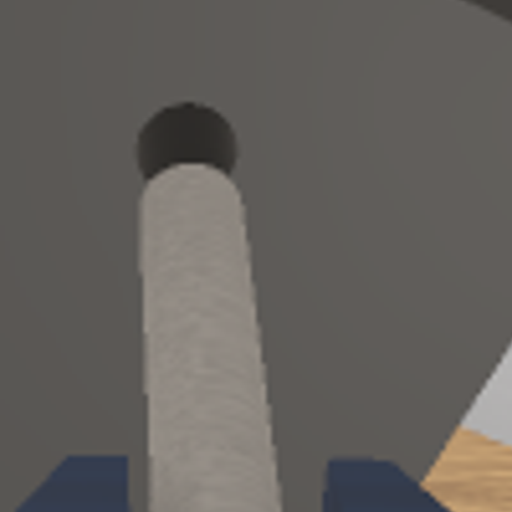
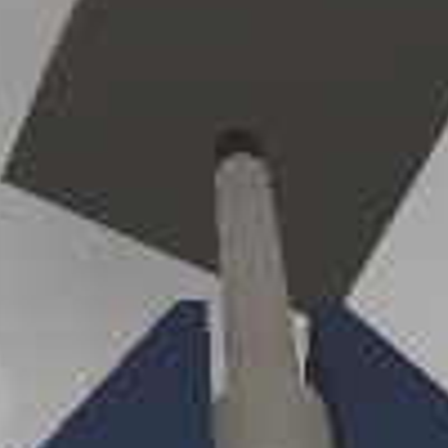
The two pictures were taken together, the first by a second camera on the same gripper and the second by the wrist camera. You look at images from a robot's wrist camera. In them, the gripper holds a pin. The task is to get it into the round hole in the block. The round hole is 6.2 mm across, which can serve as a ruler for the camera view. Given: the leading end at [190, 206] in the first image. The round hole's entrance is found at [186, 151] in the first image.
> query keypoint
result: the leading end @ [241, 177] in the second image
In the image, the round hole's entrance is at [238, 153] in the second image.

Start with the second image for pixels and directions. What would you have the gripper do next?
It's lined up and straight, so push it straight in.
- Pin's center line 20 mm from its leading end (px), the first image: [204, 372]
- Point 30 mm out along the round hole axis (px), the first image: [206, 388]
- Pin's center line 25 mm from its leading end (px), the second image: [251, 265]
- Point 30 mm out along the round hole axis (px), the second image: [249, 253]
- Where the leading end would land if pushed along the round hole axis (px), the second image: [238, 153]
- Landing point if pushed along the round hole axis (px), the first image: [185, 150]
